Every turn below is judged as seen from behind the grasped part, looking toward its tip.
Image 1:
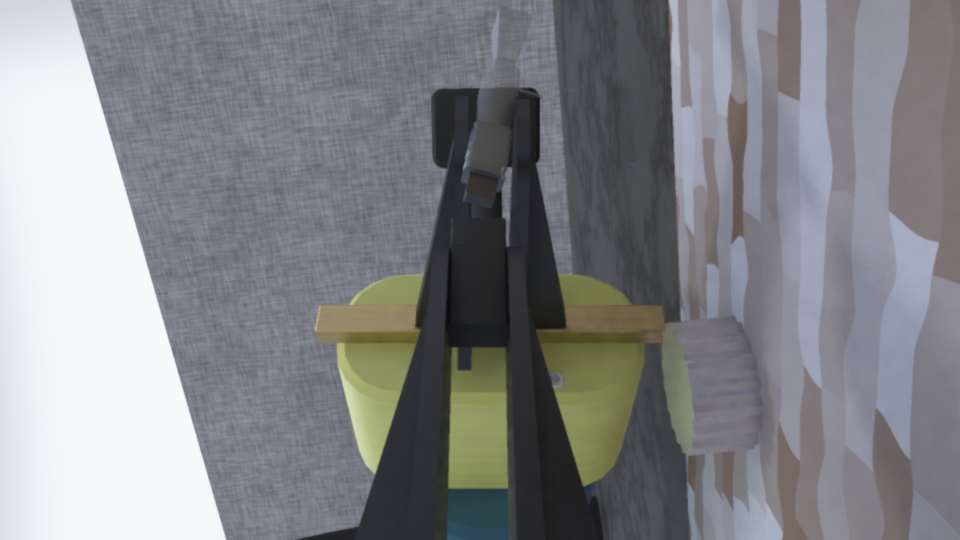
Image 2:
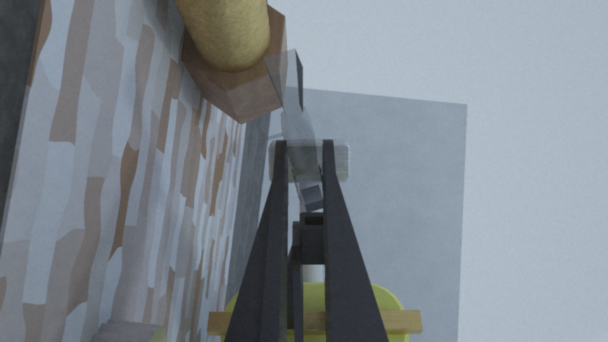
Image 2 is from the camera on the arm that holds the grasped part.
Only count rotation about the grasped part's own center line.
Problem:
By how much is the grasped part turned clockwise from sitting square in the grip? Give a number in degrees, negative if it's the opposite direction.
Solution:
-14
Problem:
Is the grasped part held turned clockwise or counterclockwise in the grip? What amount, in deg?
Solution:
Counterclockwise, 14°
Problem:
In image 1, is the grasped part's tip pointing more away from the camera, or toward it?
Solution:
Toward
